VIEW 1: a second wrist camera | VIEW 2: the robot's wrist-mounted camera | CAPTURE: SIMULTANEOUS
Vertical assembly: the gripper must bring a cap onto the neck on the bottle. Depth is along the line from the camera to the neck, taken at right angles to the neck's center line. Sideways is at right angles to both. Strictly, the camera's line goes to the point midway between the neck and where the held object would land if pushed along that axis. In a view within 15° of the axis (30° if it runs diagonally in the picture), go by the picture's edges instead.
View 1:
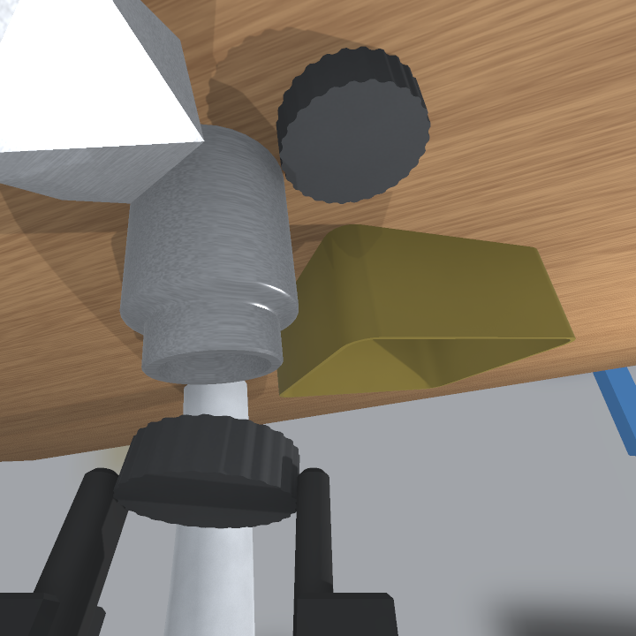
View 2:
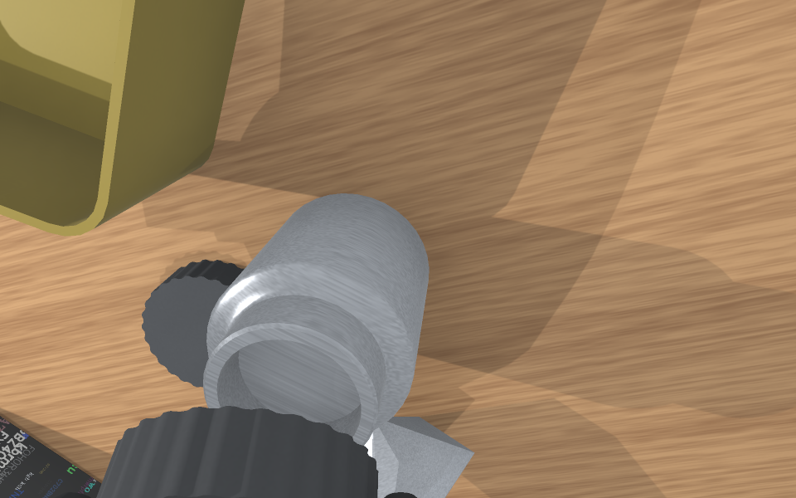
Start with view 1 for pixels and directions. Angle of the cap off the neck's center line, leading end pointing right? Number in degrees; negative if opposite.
11
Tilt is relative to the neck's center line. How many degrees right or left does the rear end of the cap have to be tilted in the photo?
11° right.
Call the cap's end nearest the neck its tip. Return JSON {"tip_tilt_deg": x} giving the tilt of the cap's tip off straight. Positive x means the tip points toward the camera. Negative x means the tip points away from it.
{"tip_tilt_deg": -20}
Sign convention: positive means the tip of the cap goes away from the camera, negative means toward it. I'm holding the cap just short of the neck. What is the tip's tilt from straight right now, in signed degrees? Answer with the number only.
20
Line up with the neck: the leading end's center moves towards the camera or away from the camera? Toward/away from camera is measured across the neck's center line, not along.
Towards
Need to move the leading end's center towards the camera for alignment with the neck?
Yes
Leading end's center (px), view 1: (218, 454)
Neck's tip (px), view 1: (216, 369)
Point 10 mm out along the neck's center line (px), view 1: (216, 403)
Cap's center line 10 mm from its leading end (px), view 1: (211, 491)
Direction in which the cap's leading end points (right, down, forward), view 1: [0.00, -0.71, 0.70]
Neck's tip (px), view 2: (288, 402)
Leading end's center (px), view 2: (251, 469)
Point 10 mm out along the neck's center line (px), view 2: (273, 433)
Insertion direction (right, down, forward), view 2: [0.12, -0.39, 0.91]
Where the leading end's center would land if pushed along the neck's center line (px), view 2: (289, 388)
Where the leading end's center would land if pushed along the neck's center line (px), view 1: (217, 373)
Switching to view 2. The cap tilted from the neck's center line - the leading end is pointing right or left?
Left
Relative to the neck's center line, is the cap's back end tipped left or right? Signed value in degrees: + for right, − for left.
15
